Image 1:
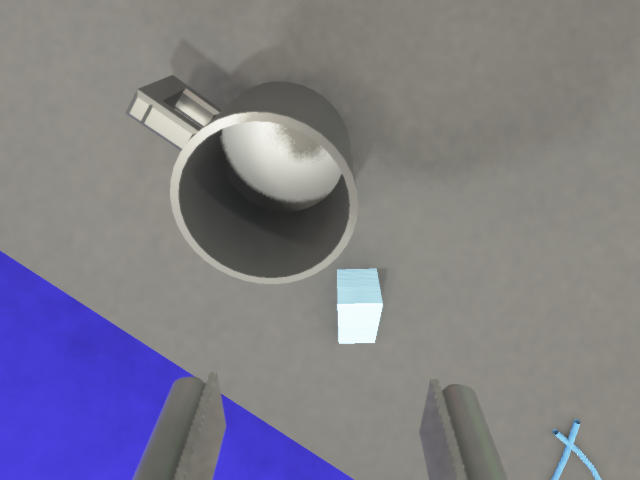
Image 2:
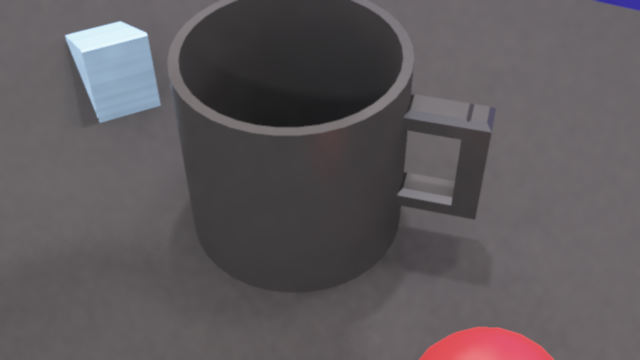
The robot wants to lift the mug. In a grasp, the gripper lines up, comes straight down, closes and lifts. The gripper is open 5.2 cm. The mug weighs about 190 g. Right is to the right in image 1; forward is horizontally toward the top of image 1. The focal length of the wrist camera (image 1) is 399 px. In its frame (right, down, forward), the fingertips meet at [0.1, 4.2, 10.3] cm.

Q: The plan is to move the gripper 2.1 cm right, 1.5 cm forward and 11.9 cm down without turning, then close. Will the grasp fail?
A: No.
